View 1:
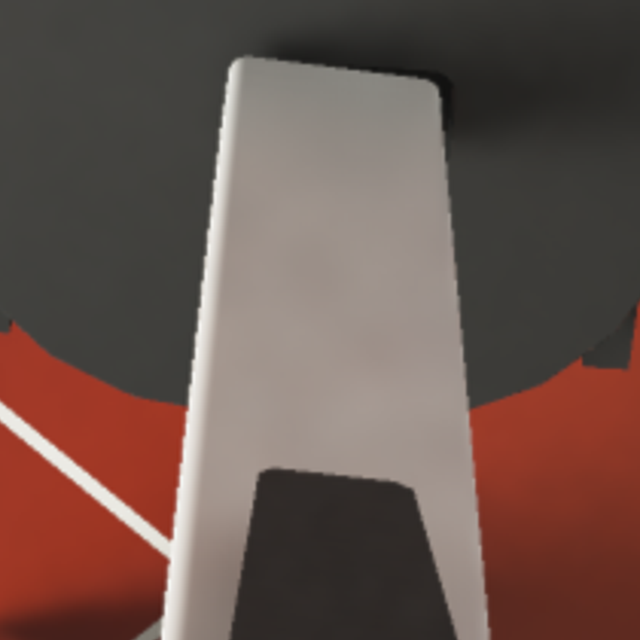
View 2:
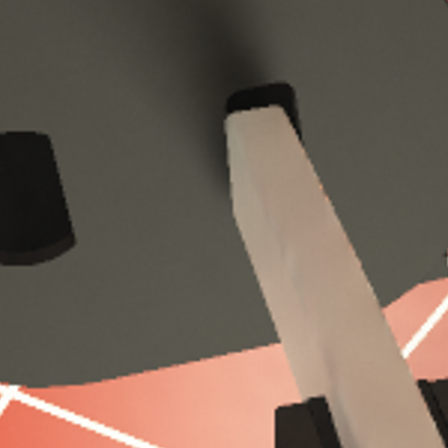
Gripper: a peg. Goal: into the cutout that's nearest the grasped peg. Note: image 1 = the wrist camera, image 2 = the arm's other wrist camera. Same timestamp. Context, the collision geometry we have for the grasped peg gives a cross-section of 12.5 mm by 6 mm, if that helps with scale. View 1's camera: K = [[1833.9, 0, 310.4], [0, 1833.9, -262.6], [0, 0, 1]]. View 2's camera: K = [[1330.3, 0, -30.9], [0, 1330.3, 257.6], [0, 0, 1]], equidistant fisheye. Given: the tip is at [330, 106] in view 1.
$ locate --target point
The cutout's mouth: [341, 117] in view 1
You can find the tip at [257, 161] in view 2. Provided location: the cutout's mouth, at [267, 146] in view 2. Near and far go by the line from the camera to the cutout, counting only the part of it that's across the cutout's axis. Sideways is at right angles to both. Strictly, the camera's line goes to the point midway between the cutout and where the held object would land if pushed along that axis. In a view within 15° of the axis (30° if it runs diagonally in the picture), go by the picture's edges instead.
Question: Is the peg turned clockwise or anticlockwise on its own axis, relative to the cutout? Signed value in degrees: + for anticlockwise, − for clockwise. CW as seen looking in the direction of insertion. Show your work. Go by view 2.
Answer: Across its tip, its midline runs from [234, 165] to [281, 157]
Matched to the cutout, that would run from [234, 167] to [280, 156]
So it's rolled about 4° clockwise
Final answer: -4
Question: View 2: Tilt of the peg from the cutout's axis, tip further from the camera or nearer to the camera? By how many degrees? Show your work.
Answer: If it were straight, the peg would be seen about 32° from end-on
It's seen about 33° from end-on
Its tail end leans 33 - 32 = 1° further from the camera, so its tip points nearer to the camera
Final answer: 1° nearer
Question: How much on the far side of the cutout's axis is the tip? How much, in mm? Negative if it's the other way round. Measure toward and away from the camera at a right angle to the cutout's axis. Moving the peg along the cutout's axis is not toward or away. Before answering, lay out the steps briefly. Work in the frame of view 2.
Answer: View 2: tip at [257, 161], cutout at [267, 146]
View 1: tip at [330, 106], cutout at [341, 117]
Let g be the gap along the axis, d the offset away from view 2's camera, and s the offset to the right in view 2
s ≈ -1.5 mm
In view 2 it looks 1.0 mm out along the axis: 0.52 g + 0.85 d + 0.01 s = 1.0
In view 1 it looks -0.7 mm across the axis (right is positive): -0.99 d + 0.11 s = -0.7
Solving: g = 1.1 mm, d = 0.5 mm
Final answer: 0.5
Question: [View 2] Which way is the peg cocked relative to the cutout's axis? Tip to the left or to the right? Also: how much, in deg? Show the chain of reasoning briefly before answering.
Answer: Tip at [257, 161]
30 mm back along its center line: [336, 346]
If it were straight, that would be at [327, 345]
The difference has a component of 7.9 px to the right
At about 12.29 px/mm, that's 7.9 / 12.29 = 0.6 mm
Its tail end leans asin(0.6 / 30) = 1° that way, so its tip points to the left
Final answer: 1° left
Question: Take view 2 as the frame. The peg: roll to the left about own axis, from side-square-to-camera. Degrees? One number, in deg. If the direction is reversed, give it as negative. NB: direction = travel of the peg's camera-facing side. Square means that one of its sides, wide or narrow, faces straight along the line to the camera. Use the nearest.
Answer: -17
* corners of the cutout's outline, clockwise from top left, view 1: [232, 58], [458, 72], [448, 175], [226, 162]
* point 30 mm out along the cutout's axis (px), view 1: [348, 458]
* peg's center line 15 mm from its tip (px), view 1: [327, 258]
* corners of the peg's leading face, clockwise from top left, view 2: [229, 115], [277, 107], [284, 205], [238, 213]
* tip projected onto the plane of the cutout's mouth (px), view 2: [255, 155]
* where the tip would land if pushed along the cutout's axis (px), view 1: [330, 96]
